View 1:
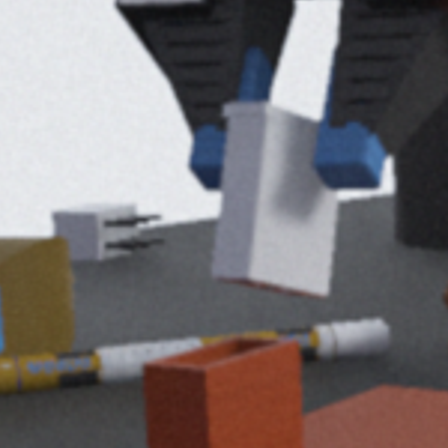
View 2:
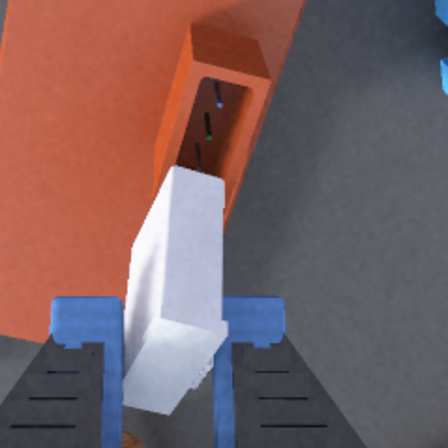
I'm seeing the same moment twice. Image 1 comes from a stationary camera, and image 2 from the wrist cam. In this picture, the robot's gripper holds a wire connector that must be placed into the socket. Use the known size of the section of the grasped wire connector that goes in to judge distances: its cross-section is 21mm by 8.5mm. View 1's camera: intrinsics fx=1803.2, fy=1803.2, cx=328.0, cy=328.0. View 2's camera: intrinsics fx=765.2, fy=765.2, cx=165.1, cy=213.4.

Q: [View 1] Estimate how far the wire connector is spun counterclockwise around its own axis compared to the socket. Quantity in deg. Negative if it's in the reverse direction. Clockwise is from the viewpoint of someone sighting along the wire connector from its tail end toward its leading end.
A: -5
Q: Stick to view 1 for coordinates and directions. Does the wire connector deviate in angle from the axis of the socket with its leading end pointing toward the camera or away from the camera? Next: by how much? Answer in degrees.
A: Toward, 14°
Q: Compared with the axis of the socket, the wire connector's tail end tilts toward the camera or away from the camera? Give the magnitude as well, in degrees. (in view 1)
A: Away, 14°
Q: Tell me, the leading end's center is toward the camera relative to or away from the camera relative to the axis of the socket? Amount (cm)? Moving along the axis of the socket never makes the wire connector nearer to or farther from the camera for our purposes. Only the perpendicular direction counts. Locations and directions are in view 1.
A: Away, 0.6 cm
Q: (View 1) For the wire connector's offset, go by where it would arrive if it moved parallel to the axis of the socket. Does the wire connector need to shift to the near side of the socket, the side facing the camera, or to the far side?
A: near
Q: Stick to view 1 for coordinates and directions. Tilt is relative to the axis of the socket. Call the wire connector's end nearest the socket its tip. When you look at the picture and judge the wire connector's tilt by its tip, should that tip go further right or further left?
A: The tip should go further right.
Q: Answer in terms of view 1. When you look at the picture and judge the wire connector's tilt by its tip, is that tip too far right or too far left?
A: The tip is too far left.
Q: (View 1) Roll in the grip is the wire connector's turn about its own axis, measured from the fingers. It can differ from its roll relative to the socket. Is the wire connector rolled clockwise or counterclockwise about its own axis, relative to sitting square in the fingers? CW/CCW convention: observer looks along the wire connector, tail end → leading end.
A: Clockwise
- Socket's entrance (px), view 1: (222, 351)
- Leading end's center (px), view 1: (270, 288)
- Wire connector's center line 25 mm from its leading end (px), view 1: (286, 139)
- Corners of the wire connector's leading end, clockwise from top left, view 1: (208, 278), (248, 279), (329, 297), (290, 295)
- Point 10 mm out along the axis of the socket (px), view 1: (218, 290)
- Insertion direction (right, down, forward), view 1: [0.04, 0.98, 0.18]
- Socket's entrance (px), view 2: (209, 141)
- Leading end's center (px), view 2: (176, 215)
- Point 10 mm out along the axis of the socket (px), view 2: (212, 169)
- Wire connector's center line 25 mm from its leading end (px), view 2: (166, 348)
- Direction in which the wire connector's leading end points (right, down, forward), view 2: [0.06, -0.73, 0.68]
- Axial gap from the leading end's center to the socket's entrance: 0.9 cm
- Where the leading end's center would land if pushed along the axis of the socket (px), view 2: (175, 187)
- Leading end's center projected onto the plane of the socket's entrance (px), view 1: (272, 341)
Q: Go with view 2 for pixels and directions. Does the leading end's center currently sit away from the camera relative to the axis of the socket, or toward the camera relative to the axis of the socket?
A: Away
